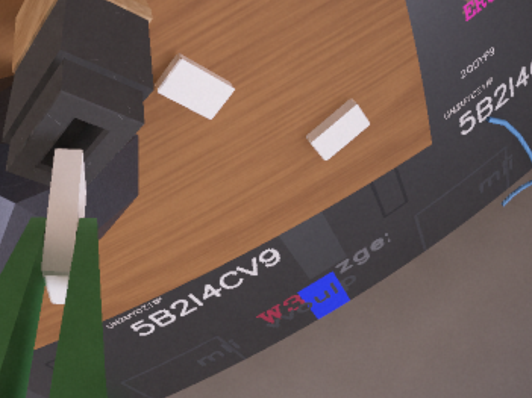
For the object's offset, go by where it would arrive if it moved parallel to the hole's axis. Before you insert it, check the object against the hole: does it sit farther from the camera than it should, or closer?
Farther
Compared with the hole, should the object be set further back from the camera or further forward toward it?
Further forward
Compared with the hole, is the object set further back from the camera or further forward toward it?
Further back
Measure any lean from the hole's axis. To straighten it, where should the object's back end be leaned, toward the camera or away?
It should be leaned toward the camera.
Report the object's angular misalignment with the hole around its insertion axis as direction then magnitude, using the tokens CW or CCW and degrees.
CCW 30.1
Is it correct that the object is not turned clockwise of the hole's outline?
Yes
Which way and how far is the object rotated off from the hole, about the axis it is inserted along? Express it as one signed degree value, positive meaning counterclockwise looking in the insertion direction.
+30.1°
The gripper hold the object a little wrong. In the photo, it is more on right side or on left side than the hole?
Right side
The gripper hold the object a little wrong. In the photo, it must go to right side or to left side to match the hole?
Left side
